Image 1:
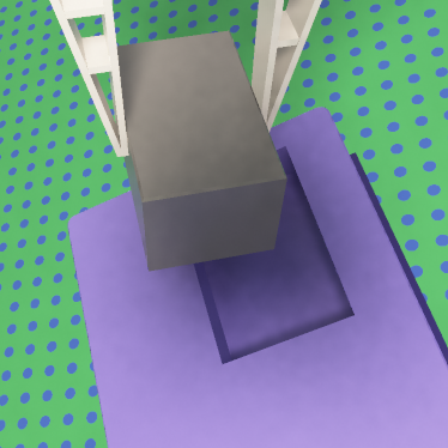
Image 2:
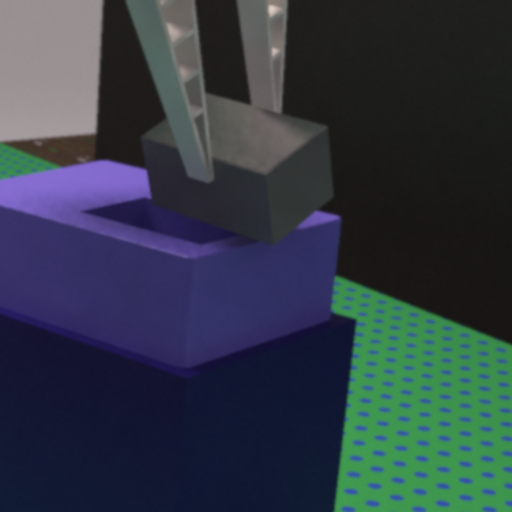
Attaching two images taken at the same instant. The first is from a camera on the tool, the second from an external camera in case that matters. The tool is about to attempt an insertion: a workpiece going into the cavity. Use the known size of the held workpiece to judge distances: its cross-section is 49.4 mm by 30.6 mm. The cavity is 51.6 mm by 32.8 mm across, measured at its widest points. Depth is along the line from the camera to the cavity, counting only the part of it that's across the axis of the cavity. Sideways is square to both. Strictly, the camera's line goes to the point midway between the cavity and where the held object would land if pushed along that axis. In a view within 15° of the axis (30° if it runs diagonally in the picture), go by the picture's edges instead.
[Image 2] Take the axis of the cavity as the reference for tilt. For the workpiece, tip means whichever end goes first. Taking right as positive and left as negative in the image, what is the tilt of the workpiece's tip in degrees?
11°
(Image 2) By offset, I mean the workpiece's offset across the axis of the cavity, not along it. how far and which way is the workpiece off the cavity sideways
22 mm right
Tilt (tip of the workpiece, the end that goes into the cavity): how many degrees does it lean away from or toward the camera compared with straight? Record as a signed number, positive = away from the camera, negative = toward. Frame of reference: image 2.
19°
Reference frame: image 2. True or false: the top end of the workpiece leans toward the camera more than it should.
True
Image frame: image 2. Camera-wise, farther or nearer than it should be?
Nearer
